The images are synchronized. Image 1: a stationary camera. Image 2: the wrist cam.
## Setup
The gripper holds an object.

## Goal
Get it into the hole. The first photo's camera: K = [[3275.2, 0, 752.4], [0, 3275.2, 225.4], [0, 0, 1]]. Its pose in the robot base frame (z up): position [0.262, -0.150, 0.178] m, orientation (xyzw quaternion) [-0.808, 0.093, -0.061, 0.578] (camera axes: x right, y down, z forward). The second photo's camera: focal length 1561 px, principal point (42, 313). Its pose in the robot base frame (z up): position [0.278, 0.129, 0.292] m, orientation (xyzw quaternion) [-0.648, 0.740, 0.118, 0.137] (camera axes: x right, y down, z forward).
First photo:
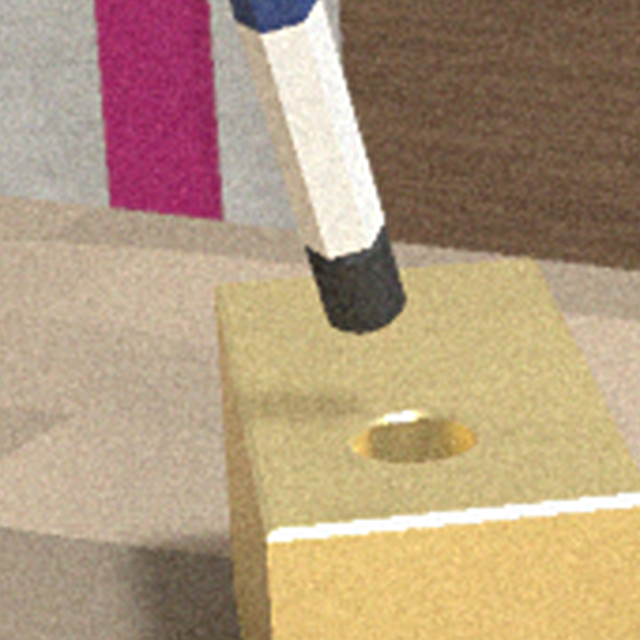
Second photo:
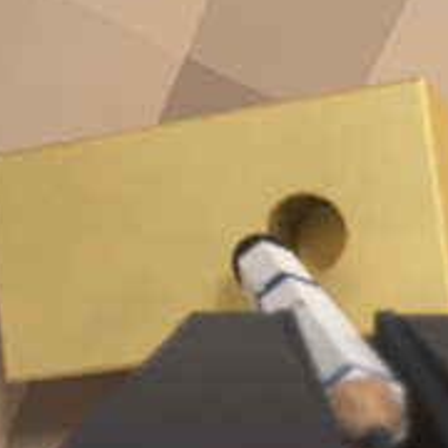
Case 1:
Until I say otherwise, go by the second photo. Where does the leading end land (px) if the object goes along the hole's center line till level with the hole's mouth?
(276, 262)
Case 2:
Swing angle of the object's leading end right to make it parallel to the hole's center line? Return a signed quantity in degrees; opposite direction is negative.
18
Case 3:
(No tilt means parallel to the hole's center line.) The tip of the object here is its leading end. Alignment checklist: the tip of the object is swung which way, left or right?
left
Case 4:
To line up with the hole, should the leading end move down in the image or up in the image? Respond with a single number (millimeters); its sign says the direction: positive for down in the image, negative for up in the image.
-4.5
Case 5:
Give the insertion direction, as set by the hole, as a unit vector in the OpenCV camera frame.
[0.35, 0.00, 0.93]
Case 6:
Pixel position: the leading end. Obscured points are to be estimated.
(259, 260)
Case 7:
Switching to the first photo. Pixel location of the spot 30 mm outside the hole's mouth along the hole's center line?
(402, 171)
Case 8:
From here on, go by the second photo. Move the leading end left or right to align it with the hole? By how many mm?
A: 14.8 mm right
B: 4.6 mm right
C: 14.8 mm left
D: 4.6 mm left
B
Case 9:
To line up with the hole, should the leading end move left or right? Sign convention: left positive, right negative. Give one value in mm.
-4.6
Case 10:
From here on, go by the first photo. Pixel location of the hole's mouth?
(414, 437)
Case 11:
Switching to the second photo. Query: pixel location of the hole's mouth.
(305, 234)
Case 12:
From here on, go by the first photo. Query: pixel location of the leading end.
(368, 313)
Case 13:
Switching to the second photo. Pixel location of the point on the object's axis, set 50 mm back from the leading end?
(296, 316)
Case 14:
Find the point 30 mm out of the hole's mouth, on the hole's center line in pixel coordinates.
(263, 223)
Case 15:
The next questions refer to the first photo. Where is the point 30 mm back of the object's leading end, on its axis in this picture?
(301, 89)
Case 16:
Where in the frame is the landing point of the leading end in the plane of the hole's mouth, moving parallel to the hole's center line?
(373, 422)
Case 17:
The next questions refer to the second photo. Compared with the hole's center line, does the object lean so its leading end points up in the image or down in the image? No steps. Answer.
up
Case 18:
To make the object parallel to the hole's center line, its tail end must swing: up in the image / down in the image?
up
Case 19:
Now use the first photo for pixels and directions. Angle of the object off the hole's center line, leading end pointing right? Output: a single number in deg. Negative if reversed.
11
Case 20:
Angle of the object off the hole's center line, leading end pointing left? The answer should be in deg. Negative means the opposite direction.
-11
